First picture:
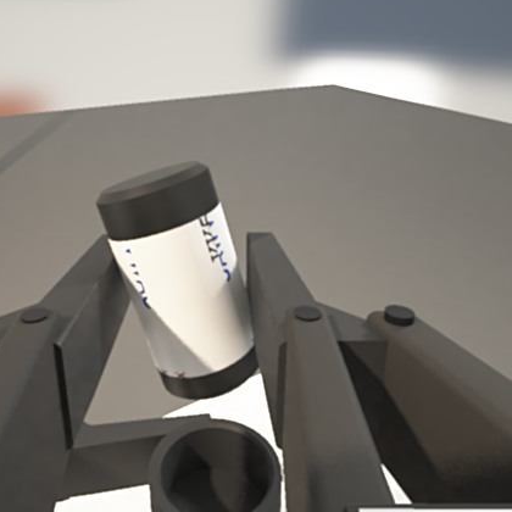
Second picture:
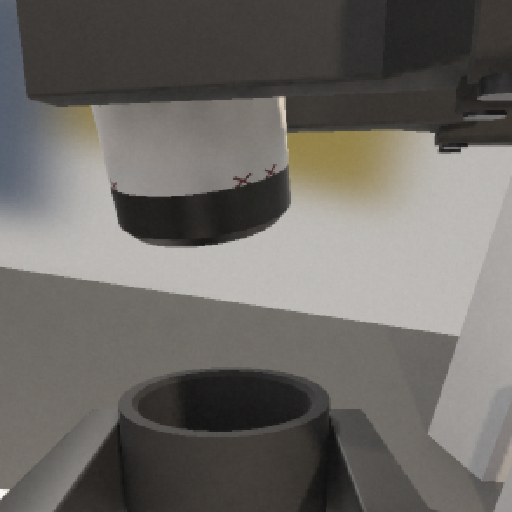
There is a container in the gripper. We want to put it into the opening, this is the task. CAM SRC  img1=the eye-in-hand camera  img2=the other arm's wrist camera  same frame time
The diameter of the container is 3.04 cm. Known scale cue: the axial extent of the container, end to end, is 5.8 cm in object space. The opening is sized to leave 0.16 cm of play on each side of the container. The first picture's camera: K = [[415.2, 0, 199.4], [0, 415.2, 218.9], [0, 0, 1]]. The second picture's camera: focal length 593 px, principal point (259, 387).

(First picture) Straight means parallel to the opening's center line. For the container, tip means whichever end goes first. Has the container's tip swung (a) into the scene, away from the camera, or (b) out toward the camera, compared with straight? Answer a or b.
b

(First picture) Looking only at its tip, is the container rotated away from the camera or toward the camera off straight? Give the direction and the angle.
Toward the camera, 2°

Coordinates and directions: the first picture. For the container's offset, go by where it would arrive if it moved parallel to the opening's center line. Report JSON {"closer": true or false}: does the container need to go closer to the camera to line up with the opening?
{"closer": true}

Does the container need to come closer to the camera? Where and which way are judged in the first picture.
Yes.
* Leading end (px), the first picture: (214, 368)
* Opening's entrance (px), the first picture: (214, 466)
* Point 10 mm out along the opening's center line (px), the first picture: (214, 439)
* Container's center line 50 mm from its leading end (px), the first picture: (160, 206)
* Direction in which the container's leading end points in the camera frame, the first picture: [0.29, 0.93, 0.23]
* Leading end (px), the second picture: (206, 220)
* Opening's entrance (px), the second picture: (225, 396)
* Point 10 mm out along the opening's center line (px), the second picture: (224, 346)
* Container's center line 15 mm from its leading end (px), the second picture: (193, 130)
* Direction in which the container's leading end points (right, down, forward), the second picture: [0.10, 0.83, 0.55]
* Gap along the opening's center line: 3.28 cm
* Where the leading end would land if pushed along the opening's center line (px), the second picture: (211, 395)
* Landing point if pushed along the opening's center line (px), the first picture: (215, 459)
